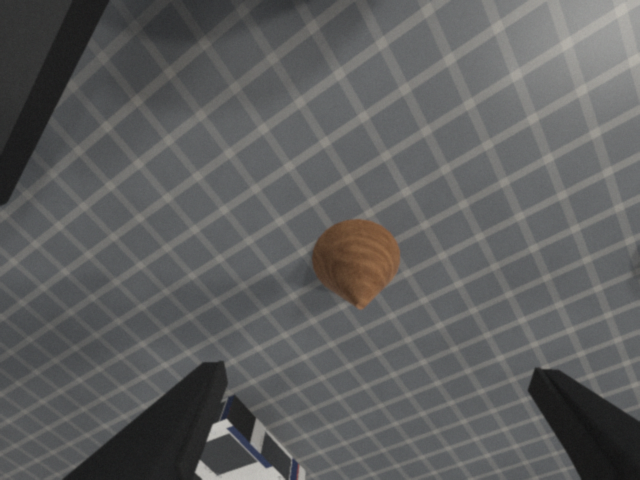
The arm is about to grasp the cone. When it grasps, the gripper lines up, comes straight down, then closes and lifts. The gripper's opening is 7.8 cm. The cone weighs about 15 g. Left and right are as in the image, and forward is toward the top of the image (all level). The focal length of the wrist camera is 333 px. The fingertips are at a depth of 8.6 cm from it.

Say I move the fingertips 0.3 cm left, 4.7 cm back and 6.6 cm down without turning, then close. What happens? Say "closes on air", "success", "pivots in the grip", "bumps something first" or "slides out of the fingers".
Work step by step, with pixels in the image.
Open fingertips: (272, 338) and (429, 341)
Their height above the table: 2.7 cm
Way in: clear.
Between the pads: nothing. They close 1.8 cm to the side of it.
Answer: closes on air

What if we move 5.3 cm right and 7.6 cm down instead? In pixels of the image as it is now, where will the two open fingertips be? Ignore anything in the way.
(387, 249) and (560, 249)

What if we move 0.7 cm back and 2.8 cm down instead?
(253, 322) and (480, 326)

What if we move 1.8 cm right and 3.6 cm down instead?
(305, 296) and (528, 299)
